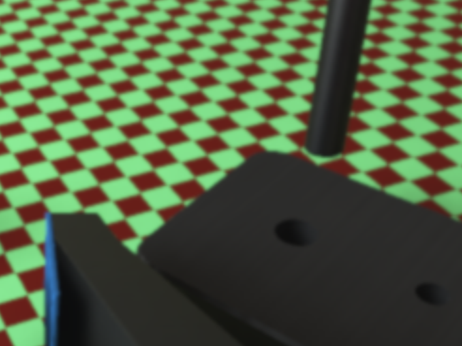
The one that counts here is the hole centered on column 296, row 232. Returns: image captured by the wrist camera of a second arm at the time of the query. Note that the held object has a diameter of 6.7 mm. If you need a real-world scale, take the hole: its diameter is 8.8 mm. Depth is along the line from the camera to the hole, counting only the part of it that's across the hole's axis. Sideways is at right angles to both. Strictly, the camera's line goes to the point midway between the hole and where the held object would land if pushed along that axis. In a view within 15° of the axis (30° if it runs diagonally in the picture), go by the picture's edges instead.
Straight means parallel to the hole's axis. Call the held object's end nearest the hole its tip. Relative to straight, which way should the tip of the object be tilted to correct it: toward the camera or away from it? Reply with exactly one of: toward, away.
away

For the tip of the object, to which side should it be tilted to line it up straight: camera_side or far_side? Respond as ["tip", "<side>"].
["tip", "far_side"]

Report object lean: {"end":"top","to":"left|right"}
{"end":"top","to":"left"}

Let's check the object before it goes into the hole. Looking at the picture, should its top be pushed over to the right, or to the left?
Right

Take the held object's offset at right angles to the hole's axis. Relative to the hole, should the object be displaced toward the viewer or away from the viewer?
Away from the viewer

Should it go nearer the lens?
No
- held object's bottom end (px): [323, 152]
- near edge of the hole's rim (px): [293, 245]
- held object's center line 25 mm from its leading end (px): [349, 4]
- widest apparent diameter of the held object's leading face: 32 px
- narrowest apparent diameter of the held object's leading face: 10 px
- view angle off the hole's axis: 52°
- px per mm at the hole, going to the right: 5.1
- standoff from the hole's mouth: 26.6 mm
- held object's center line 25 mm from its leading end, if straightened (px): [352, 16]
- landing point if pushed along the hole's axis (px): [298, 266]
